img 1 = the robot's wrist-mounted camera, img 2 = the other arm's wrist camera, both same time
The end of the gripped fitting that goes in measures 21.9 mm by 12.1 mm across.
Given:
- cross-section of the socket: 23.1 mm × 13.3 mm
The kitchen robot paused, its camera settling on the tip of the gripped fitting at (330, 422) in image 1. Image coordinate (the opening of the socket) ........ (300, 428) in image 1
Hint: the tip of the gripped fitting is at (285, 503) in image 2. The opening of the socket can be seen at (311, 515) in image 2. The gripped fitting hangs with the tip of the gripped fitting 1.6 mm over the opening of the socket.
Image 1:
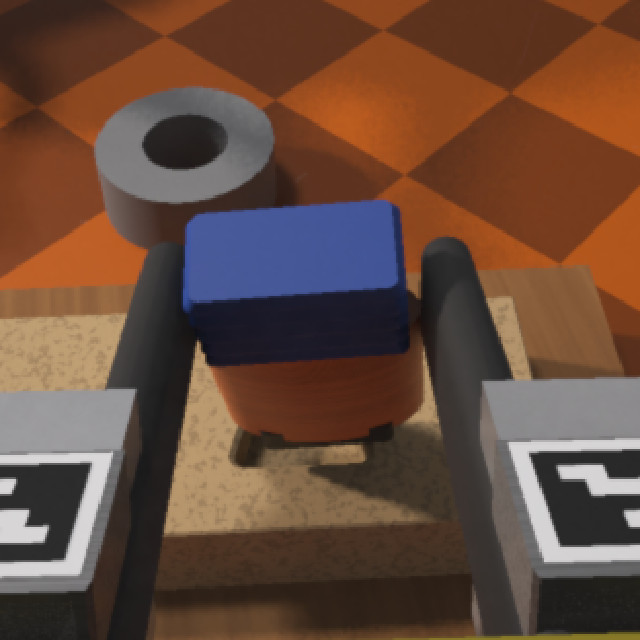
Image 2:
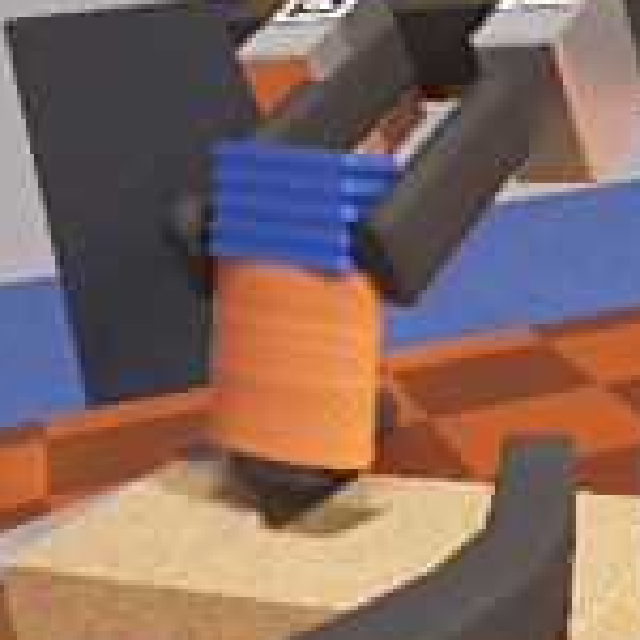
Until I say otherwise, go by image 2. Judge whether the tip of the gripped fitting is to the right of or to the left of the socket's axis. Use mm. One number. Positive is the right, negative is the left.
-4.0
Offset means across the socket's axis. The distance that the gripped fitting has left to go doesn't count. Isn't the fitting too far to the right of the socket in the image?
No
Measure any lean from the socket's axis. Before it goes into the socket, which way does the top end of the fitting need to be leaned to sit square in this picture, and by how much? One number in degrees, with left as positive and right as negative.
13°
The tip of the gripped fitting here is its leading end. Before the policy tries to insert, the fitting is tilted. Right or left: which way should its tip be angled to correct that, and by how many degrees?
Right, 13 degrees
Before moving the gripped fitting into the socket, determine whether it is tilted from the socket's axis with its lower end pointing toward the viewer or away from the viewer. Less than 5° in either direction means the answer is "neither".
toward
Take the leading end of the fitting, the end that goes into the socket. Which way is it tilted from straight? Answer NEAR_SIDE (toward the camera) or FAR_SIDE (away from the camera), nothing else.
NEAR_SIDE
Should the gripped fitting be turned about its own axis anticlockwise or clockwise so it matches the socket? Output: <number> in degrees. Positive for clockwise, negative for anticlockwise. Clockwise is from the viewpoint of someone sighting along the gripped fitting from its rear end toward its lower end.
-1
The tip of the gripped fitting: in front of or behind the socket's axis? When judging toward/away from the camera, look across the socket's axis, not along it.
behind
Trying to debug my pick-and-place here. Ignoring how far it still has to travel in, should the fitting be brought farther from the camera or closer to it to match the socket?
Closer
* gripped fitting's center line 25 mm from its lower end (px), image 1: (316, 362)
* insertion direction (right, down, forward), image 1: [0.00, 0.77, 0.64]
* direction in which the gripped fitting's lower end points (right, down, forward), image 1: [0.08, 0.58, 0.81]
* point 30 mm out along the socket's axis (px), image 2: (282, 345)
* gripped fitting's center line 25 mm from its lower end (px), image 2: (293, 357)
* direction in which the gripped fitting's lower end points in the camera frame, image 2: [-0.09, 0.98, 0.17]
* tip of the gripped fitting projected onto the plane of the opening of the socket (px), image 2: (286, 512)
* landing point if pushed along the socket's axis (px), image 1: (330, 428)
